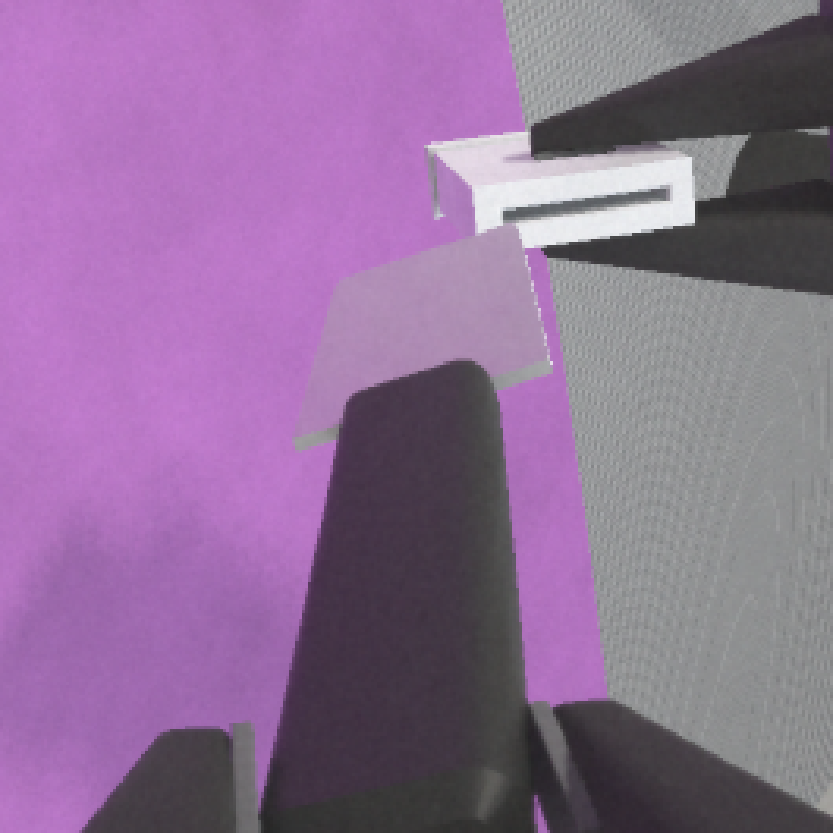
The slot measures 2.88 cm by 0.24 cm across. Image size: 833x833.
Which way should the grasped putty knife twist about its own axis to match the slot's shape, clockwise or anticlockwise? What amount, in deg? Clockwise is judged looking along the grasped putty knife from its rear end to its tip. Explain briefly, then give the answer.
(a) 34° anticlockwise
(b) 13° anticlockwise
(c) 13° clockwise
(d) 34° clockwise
Across its tip, its midline runs from [342, 280] to [513, 224]
Matched to the slot, that would run from [338, 261] to [517, 243]
So it's rolled about 13° anticlockwise
Answer: c
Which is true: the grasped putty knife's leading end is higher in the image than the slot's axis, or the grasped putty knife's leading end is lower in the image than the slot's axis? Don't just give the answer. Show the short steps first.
Tip at [427, 252], slot at [586, 206]
Gap along the axis ≈ 20.4 mm
Pushed straight in, it lands at [408, 225]
Its miss has a component of 18.1 px toward the bottom of the picture
Scale that way ≈ 6.04 px/mm
Offset = 18.1 / 6.04 = 3.0 mm
Answer: lower
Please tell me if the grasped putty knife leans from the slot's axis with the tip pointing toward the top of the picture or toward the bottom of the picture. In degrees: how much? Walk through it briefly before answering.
Tip at [427, 252]
50 mm back along its center line: [423, 362]
If it were straight, that would be at [494, 347]
The difference has a component of 14.7 px toward the bottom of the picture
At about 8.49 px/mm, that's 14.7 / 8.49 = 1.7 mm
Its rear end leans asin(1.7 / 50) = 2° that way, so its tip points toward the top of the picture
Answer: 2° up
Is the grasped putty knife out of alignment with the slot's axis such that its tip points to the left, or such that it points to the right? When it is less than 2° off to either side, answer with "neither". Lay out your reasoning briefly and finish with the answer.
Tip at [427, 252]
50 mm back along its center line: [423, 362]
If it were straight, that would be at [494, 347]
The difference has a component of 69.2 px to the left
At about 8.7 px/mm, that's 69.2 / 8.7 = 8.0 mm
Its rear end leans asin(8.0 / 50) = 9° that way, so its tip points to the right
Answer: right
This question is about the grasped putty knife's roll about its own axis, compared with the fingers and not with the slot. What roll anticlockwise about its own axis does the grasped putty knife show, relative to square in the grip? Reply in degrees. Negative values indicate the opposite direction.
18
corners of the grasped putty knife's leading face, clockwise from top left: [341, 278], [512, 221], [514, 226], [343, 283]
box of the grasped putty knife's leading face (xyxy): [341, 221, 514, 283]
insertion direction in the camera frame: [0.00, -0.13, 0.99]
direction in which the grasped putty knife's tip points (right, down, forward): [0.16, -0.16, 0.97]
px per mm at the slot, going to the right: 5.8
